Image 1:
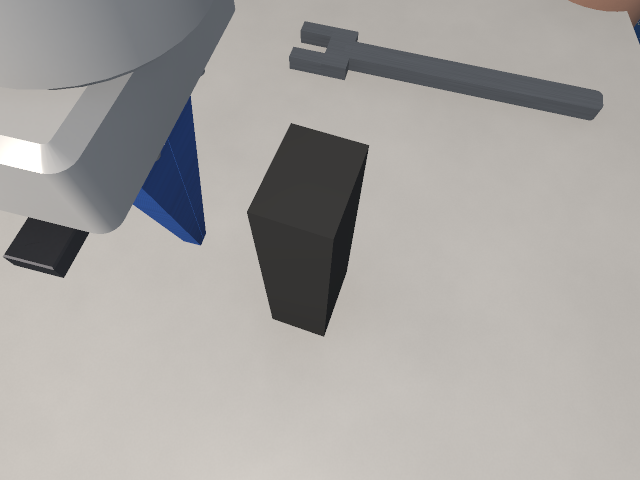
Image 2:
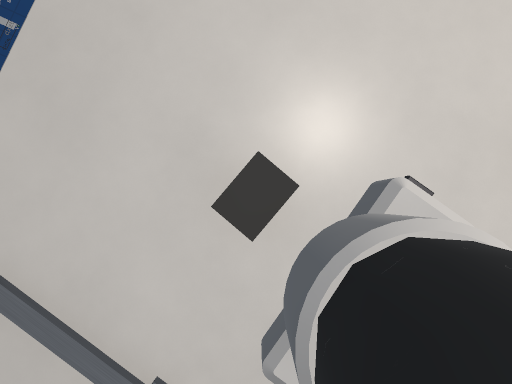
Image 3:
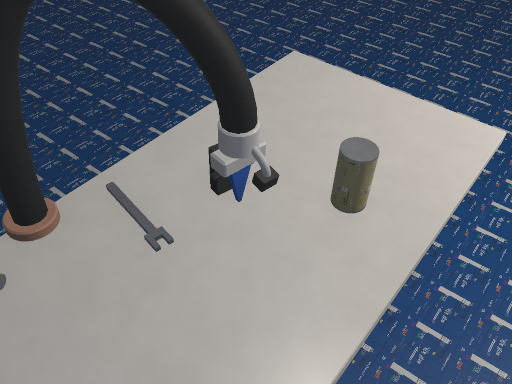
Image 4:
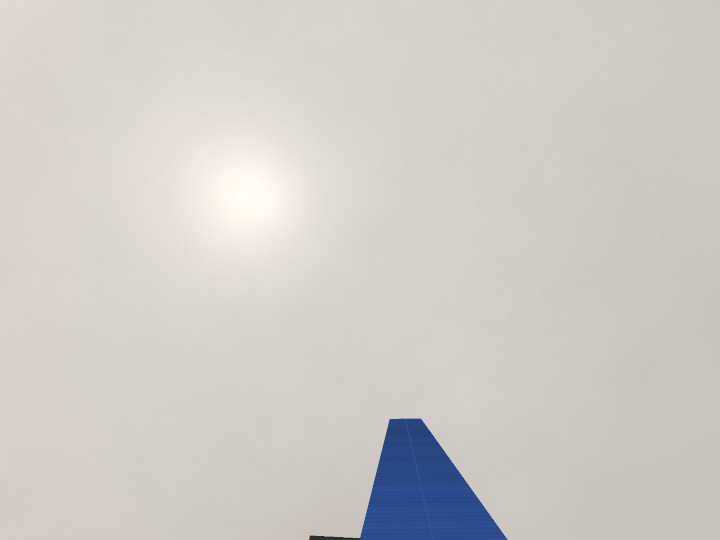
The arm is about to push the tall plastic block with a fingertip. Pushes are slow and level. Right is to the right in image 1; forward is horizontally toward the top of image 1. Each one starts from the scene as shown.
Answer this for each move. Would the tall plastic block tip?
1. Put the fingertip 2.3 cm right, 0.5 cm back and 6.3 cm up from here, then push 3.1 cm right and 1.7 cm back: Yes.
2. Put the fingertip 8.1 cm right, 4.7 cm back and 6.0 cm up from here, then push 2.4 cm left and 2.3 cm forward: Yes.
